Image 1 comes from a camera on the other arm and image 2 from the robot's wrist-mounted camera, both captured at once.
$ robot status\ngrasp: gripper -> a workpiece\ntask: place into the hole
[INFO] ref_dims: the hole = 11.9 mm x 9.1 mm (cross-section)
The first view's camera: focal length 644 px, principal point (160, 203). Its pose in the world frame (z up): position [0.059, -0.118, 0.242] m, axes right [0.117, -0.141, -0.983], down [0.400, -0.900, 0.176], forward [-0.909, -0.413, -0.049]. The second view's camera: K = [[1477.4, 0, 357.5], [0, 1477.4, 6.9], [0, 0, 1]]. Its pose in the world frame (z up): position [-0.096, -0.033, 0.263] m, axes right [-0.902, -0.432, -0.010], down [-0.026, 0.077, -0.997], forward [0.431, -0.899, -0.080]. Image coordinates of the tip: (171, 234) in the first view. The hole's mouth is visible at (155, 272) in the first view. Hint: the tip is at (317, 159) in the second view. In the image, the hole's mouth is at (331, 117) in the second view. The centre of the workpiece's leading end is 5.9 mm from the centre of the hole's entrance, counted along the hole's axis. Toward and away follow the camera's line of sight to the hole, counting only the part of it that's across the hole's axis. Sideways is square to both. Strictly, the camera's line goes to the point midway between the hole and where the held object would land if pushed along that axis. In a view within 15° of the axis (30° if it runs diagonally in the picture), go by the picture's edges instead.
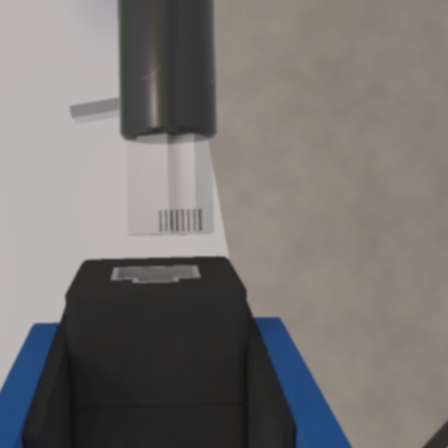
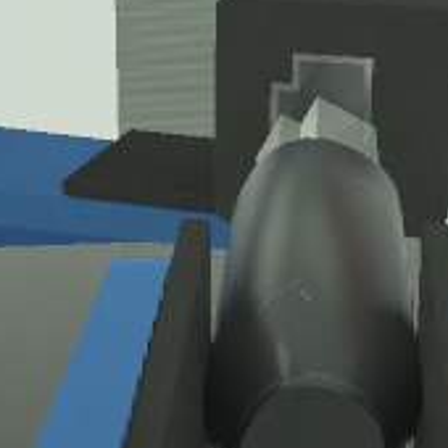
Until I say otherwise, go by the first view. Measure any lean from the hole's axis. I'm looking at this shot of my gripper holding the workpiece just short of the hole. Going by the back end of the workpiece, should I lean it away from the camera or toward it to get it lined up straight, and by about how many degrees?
Toward the camera, 9°
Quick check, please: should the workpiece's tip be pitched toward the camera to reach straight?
No
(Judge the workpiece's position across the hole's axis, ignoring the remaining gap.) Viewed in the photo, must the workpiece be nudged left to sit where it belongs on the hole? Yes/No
Yes
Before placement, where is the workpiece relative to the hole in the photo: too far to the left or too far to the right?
It's too far to the right.
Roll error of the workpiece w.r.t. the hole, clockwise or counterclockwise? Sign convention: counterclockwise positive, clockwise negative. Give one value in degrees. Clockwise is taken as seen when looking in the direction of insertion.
-28
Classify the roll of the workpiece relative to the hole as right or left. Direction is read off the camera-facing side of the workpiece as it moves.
Left
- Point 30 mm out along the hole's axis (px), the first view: (150, 76)
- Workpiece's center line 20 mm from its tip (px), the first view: (168, 105)
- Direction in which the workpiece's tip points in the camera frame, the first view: [0.02, 1.00, -0.05]
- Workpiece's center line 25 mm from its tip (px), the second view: (315, 259)
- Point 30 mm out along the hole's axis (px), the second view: (274, 224)
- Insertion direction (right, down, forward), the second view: [0.14, -0.23, 0.96]
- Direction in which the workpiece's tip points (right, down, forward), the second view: [-0.02, -0.24, 0.97]
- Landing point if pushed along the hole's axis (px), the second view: (327, 140)
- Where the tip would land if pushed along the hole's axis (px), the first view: (171, 272)
